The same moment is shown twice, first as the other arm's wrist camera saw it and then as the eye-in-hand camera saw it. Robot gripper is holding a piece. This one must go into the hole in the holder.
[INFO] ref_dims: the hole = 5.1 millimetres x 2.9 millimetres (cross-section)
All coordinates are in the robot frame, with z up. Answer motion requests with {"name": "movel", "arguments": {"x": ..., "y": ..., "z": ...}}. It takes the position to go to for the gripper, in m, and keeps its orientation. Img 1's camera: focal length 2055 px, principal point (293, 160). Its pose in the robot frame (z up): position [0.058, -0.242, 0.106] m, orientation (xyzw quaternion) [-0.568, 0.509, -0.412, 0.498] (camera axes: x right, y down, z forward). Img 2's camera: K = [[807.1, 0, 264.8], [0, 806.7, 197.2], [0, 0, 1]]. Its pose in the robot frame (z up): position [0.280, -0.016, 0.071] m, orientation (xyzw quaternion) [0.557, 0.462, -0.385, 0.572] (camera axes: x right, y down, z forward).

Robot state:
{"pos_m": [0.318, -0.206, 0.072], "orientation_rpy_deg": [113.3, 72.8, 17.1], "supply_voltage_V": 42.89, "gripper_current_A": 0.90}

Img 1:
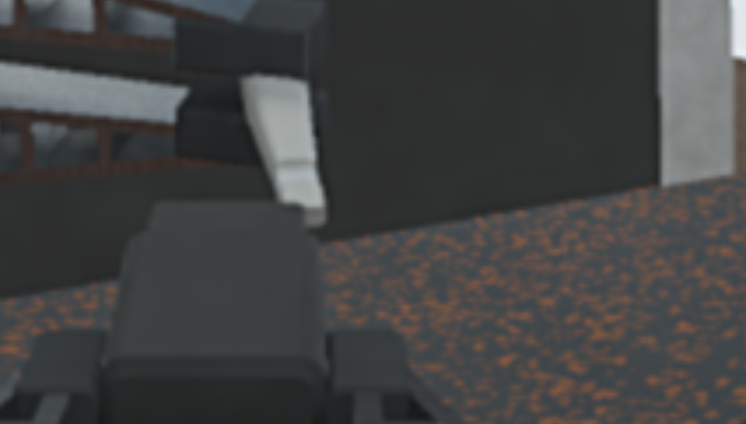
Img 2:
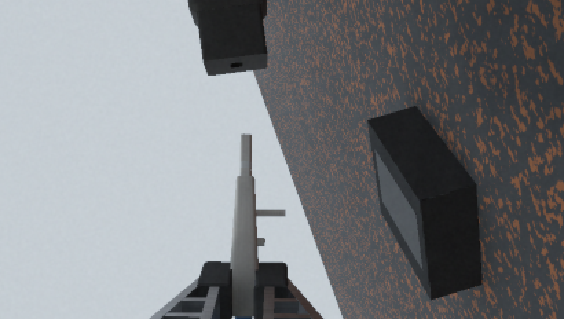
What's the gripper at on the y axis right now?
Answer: -0.206
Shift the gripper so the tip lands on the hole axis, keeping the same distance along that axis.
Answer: {"name": "movel", "arguments": {"x": 0.317, "y": -0.198, "z": 0.072}}
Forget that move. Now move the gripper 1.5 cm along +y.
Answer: {"name": "movel", "arguments": {"x": 0.318, "y": -0.191, "z": 0.072}}
